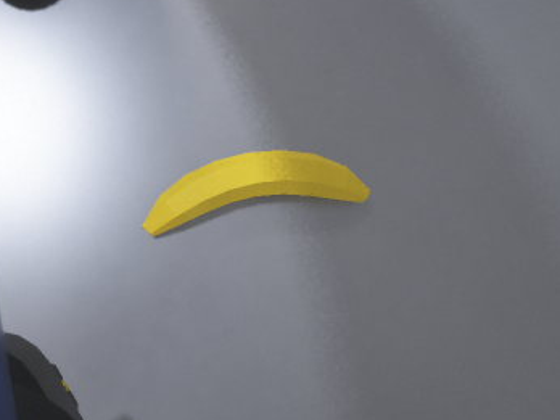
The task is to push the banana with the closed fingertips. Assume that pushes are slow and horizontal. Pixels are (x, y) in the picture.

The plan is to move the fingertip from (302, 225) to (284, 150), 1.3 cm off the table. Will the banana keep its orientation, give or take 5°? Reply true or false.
false
